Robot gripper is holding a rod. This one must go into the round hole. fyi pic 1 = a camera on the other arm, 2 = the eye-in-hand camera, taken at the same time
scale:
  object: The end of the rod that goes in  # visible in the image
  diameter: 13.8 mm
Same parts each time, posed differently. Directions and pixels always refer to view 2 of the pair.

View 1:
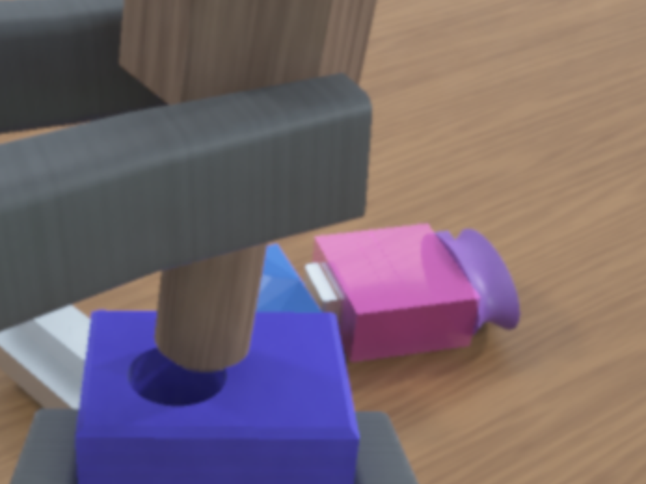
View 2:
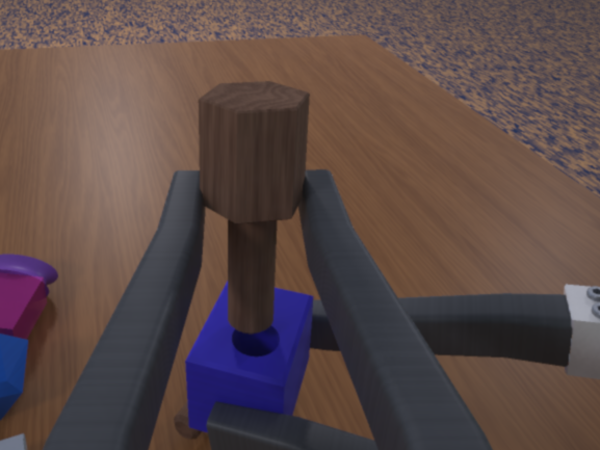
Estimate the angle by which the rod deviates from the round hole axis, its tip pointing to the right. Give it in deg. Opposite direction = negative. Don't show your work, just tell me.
-0.4
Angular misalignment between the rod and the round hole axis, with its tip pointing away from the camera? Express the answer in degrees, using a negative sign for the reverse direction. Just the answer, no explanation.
-5.7
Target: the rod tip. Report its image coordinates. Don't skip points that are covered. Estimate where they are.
[250, 323]
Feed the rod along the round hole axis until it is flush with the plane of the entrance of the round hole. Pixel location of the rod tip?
[250, 328]
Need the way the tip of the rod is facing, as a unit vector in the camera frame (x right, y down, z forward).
[-0.01, 0.93, 0.36]

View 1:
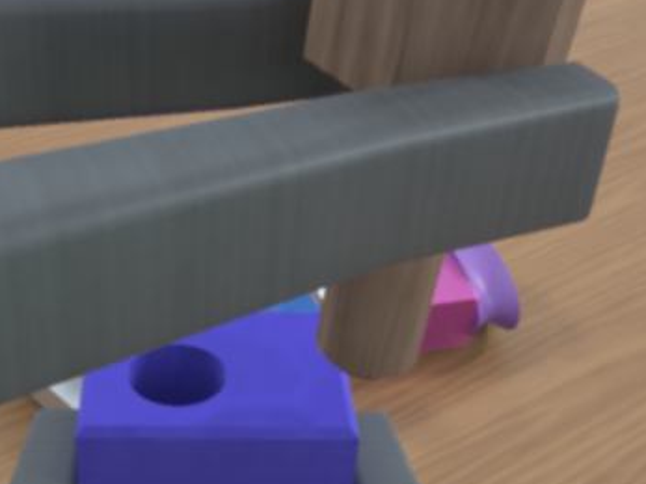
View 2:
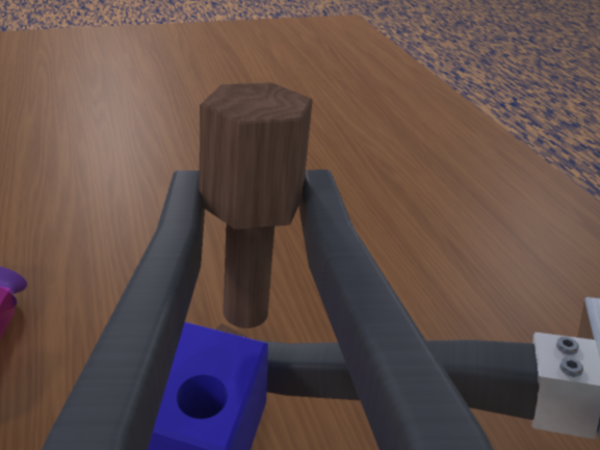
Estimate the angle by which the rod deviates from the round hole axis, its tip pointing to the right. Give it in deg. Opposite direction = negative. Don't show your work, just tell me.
-2.3
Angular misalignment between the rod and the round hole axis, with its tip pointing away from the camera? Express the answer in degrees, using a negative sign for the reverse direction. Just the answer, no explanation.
-3.9
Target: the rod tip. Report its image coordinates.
[245, 317]
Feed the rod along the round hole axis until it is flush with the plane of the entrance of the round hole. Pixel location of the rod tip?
[245, 333]
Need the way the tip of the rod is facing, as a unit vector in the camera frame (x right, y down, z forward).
[-0.04, 0.90, 0.44]

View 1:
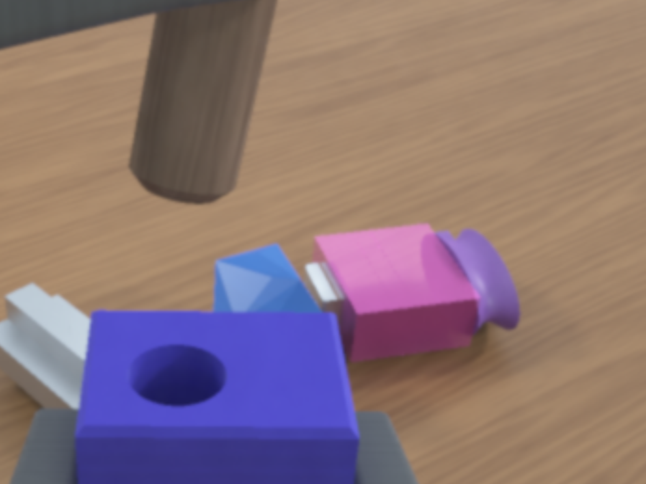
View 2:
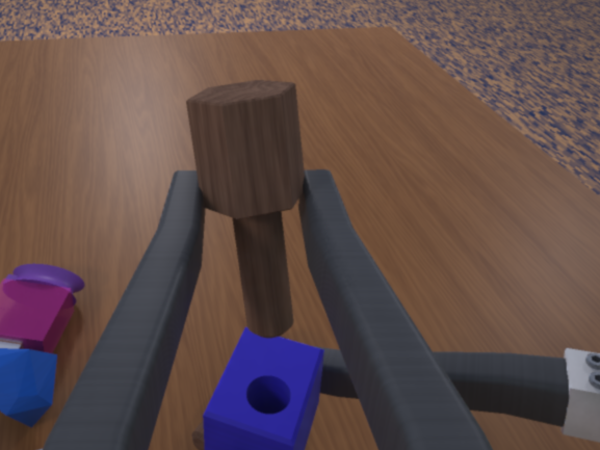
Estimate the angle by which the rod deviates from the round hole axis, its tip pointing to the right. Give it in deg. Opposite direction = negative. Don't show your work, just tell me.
+8.1
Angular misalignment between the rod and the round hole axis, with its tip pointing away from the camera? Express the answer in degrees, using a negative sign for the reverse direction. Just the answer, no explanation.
-13.5
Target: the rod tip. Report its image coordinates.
[271, 328]
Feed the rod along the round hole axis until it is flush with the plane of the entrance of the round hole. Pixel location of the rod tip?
[268, 394]
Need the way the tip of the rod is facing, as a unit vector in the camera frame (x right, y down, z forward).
[0.12, 0.95, 0.28]

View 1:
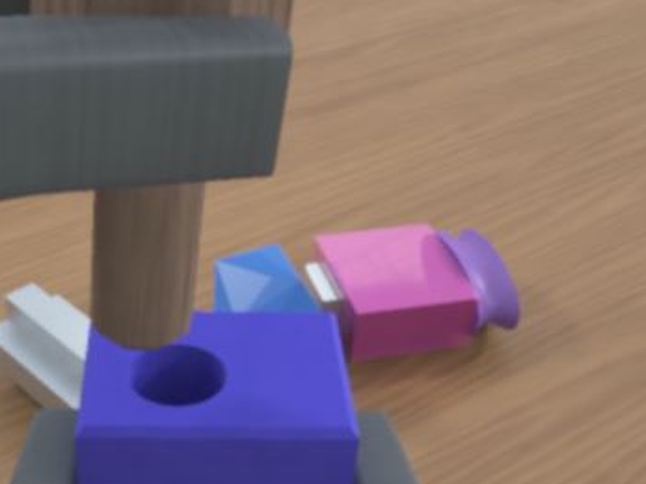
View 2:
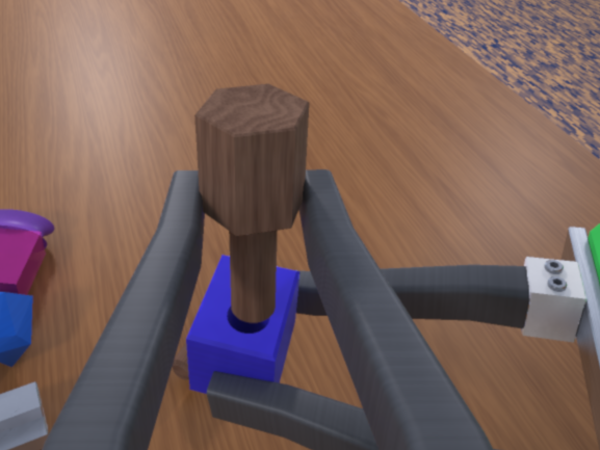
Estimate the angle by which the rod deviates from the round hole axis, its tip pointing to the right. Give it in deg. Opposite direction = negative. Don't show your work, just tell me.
+1.2
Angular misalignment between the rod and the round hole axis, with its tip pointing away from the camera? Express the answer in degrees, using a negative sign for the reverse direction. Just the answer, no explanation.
-4.3
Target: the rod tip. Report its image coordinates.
[253, 310]
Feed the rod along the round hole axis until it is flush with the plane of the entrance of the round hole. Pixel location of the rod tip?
[252, 329]
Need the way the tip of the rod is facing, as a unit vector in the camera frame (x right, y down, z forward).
[0.01, 0.85, 0.52]
